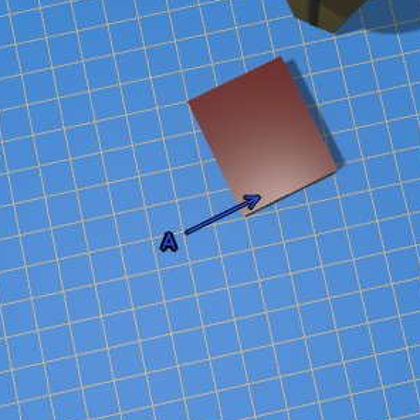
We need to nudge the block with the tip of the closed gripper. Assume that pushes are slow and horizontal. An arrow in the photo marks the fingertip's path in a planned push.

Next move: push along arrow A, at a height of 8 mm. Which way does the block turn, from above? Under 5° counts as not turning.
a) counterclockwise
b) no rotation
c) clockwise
a

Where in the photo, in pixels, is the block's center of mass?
(263, 139)

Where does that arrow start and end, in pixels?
From (186, 232) to (258, 197)
